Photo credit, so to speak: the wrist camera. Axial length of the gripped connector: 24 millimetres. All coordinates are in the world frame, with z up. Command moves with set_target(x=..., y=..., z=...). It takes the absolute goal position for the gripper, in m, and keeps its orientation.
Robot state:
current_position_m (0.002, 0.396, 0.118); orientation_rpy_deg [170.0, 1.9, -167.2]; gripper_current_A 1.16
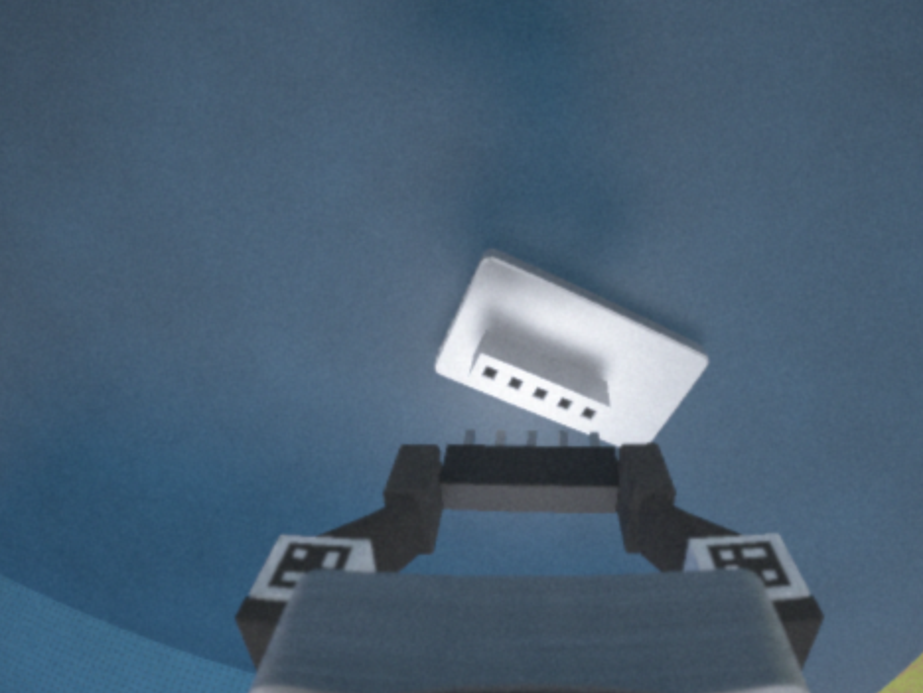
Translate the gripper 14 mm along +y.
set_target(x=0.002, y=0.410, z=0.118)
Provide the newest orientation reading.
[170.0, 1.9, -167.2]
